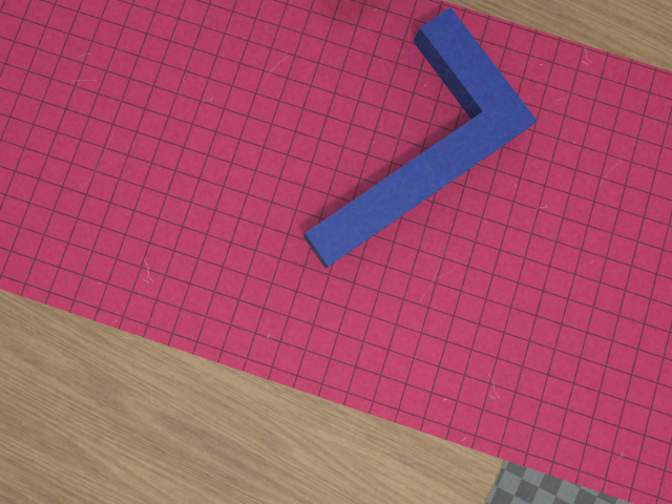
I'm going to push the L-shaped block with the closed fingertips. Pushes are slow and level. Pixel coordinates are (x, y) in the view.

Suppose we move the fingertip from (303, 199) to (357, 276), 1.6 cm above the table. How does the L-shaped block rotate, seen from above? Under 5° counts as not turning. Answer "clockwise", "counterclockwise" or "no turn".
counterclockwise
